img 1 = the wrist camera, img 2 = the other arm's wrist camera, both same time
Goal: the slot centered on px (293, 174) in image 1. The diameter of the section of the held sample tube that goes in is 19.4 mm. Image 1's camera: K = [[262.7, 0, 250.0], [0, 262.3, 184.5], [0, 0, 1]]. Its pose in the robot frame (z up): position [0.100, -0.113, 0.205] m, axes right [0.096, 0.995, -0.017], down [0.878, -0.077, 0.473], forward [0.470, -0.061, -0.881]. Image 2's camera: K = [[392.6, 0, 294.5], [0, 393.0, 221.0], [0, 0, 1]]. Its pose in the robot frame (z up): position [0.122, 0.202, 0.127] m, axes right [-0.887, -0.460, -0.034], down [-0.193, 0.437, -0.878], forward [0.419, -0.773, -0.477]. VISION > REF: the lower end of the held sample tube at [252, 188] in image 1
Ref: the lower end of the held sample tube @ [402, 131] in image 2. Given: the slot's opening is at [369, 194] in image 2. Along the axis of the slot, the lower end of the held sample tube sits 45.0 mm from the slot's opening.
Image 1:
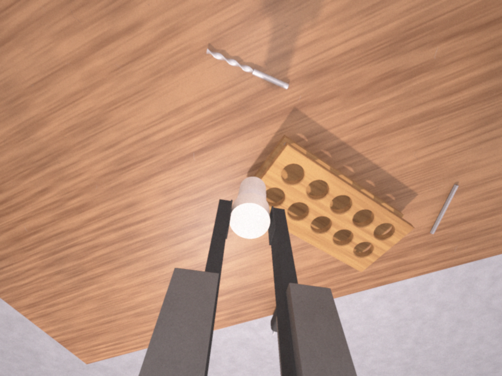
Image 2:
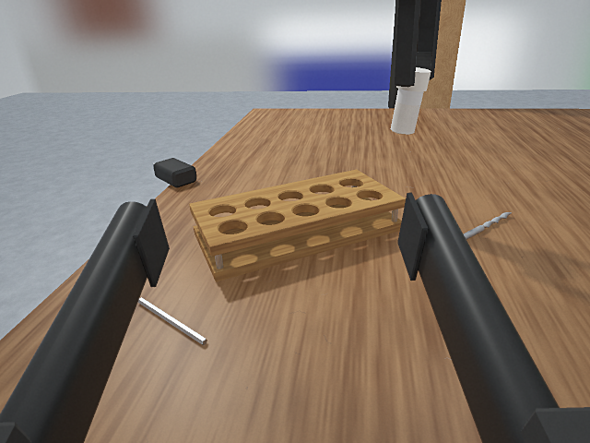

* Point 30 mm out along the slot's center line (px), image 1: [297, 190]
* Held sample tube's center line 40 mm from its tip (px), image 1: [250, 214]
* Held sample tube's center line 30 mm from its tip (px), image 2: [410, 94]
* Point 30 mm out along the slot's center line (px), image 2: [372, 160]
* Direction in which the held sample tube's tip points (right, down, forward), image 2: [-0.07, 0.86, 0.50]
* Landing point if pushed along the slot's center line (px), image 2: [397, 181]
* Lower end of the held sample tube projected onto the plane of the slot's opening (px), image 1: [253, 164]
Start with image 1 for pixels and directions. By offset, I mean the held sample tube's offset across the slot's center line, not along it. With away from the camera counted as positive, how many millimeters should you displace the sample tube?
16.1 mm
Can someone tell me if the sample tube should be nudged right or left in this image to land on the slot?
It should be nudged right.
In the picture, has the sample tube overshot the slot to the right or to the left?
It has overshot to the left.
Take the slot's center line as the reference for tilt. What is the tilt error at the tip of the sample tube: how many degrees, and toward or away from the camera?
6° away from the camera
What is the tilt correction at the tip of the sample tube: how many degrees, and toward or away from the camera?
6° toward the camera
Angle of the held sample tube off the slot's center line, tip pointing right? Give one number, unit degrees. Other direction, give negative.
1
